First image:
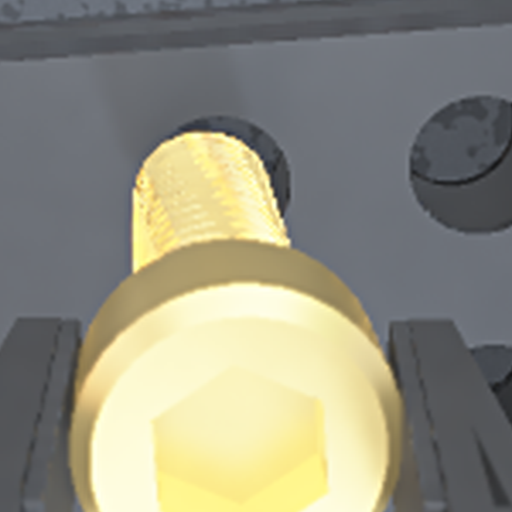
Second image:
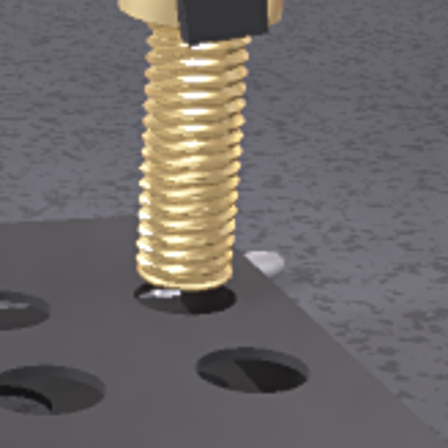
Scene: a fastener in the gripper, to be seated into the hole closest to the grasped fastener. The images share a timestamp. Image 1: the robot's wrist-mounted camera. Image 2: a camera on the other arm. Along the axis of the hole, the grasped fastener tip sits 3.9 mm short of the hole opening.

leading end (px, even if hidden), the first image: (201, 194)
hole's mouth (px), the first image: (218, 185)
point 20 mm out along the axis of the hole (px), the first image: (219, 238)
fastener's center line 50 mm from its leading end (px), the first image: (226, 362)
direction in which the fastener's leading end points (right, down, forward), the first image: [-0.08, -0.14, 0.99]
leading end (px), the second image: (184, 273)
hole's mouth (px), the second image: (185, 296)
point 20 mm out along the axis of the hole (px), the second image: (190, 202)
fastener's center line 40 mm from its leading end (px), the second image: (195, 84)
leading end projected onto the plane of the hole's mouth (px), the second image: (183, 291)
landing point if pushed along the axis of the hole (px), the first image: (201, 185)

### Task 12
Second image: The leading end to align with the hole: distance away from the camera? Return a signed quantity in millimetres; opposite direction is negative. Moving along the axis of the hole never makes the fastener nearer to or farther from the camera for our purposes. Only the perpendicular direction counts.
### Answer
-2.5

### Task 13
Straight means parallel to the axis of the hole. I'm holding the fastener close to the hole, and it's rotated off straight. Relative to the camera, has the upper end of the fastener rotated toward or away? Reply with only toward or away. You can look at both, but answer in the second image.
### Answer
toward

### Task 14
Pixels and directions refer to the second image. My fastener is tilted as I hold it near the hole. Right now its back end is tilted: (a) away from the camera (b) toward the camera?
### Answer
b

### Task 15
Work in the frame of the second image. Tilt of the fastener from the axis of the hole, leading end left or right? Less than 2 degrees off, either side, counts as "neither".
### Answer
neither

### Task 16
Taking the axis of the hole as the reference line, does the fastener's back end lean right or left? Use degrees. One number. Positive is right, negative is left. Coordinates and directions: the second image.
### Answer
1
